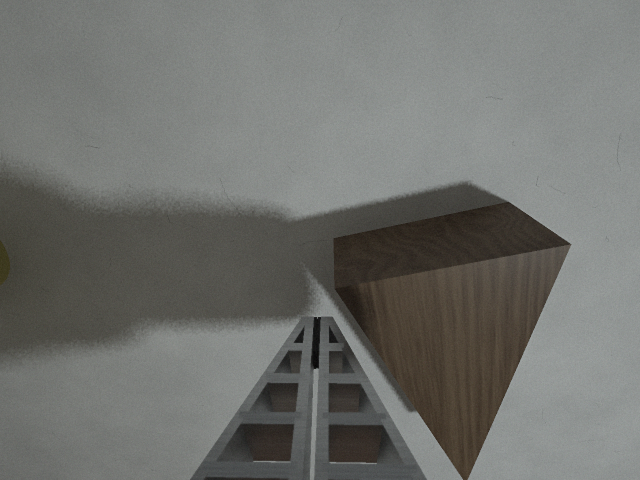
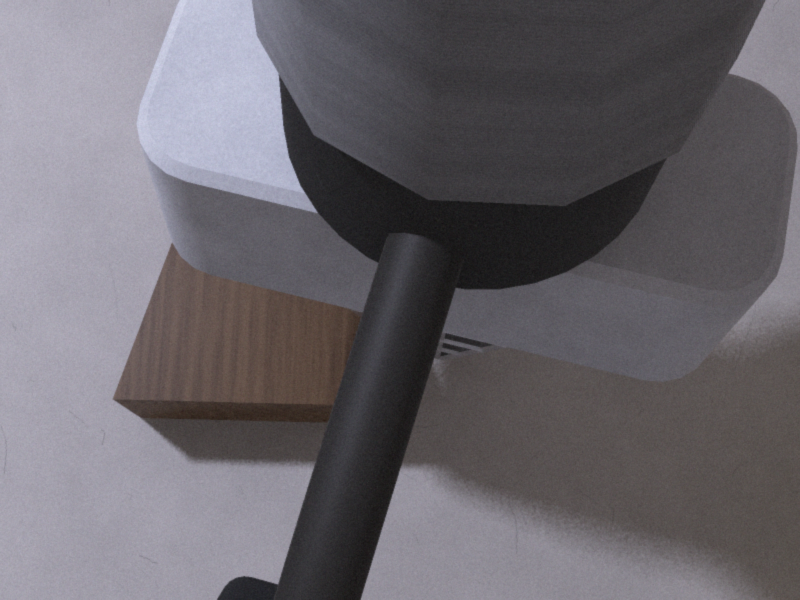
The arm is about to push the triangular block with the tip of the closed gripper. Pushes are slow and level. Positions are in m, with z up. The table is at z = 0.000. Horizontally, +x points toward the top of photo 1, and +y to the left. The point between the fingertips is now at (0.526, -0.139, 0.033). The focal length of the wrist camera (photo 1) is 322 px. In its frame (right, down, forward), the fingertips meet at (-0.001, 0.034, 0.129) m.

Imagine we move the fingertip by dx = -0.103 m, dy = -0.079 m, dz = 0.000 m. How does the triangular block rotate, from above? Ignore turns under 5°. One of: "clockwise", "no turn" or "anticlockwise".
no turn

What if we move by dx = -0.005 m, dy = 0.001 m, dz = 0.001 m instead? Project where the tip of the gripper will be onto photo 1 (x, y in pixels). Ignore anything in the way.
(315, 338)
